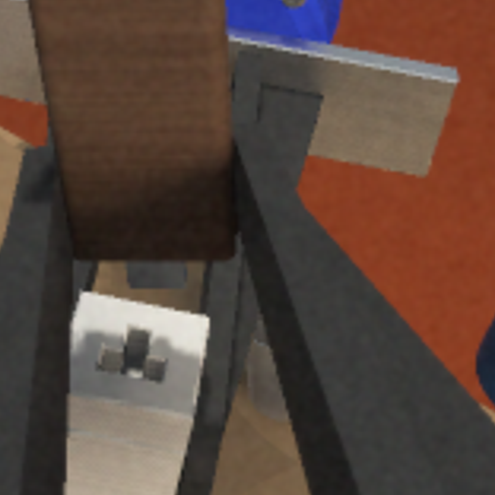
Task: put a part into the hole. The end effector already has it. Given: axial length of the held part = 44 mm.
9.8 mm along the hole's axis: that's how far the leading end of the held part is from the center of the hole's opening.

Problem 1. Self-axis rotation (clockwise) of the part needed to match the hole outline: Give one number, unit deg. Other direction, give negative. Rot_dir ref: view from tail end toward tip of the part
+3
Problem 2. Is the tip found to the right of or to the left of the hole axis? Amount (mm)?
1.1 mm right
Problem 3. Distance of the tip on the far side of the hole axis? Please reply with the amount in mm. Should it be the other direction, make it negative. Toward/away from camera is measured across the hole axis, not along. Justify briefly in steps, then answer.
Tip at (159, 269), hole at (135, 350)
Gap along the axis ≈ 9.8 mm
Pushed straight in, it lands at (149, 324)
Its miss has a component of 28.3 px to the far side
Scale that way ≈ 6.03 px/mm
Offset = 28.3 / 6.03 = 4.7 mm
Final answer: +4.7
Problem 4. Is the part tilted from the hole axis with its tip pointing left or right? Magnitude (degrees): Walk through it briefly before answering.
Tip at (159, 269)
30 mm back along its center line: (135, 61)
If it were straight, that would be at (198, 65)
The difference has a component of 63.0 px left
At about 9.63 px/mm, that's 63.0 / 9.63 = 6.5 mm
Its tail end leans asin(6.5 / 30) = 13° that way, so its tip points right
Final answer: 13° right
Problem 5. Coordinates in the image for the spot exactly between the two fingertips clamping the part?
(148, 173)
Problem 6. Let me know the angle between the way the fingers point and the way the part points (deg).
72
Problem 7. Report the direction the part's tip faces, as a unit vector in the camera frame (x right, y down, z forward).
[0.07, 0.77, 0.63]
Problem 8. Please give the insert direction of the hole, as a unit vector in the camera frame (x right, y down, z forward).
[-0.15, 0.75, 0.64]
